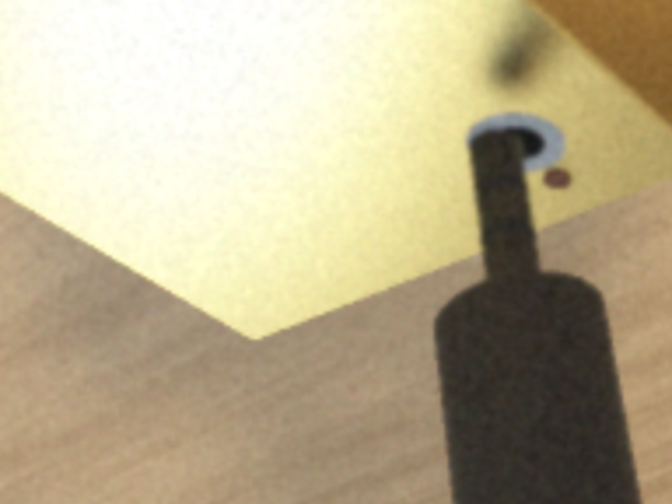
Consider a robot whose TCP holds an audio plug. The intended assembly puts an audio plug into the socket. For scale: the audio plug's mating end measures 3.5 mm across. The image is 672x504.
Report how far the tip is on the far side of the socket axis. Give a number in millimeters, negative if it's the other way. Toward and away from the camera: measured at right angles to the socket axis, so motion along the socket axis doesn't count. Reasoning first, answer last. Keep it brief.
Tip at [493, 138], socket at [515, 142]
Gap along the axis ≈ 2.6 mm
Pushed straight in, it lands at [495, 107]
Its miss has a component of 34.4 px nearer to the camera
Scale that way ≈ 8.88 px/mm
Offset = 34.4 / 8.88 = 3.9 mm
=> -3.9

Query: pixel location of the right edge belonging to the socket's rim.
[546, 144]

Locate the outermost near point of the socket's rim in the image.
[516, 124]

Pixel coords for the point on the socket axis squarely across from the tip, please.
[514, 173]
